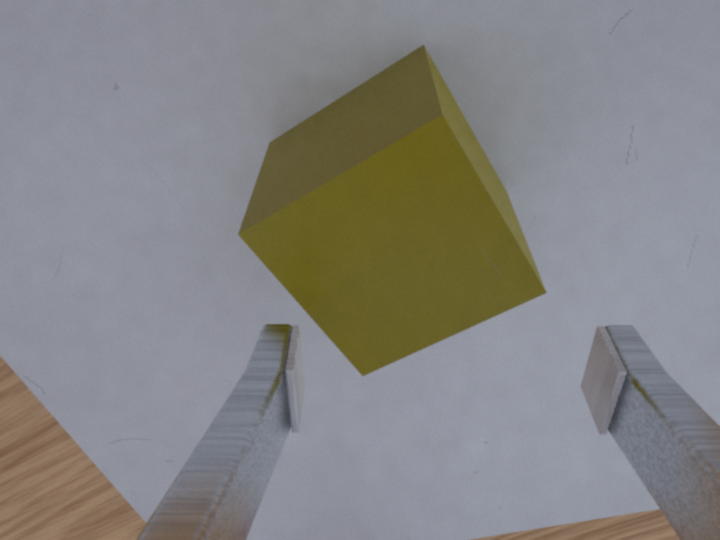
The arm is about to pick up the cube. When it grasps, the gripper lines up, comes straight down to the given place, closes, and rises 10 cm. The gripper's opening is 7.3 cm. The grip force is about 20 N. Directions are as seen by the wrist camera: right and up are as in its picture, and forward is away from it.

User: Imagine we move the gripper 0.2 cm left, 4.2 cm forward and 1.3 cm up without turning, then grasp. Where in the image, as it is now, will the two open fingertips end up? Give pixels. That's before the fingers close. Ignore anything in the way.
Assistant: [309, 296] and [533, 297]

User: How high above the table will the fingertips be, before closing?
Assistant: 3.5 cm

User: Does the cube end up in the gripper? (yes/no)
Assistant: no

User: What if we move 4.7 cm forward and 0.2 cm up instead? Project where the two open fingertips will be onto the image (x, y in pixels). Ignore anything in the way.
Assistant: [316, 331] and [534, 331]

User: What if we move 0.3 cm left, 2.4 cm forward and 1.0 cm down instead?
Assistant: [300, 378] and [547, 379]
